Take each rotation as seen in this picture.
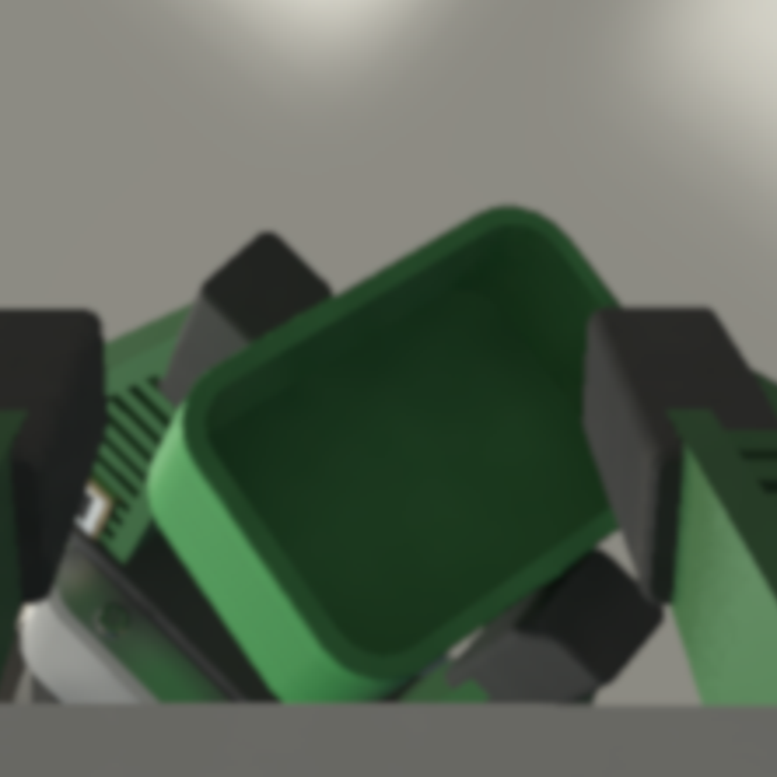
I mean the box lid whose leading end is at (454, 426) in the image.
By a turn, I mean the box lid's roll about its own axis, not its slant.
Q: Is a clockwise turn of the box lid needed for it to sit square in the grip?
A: no
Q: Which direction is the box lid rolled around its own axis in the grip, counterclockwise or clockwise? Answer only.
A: clockwise
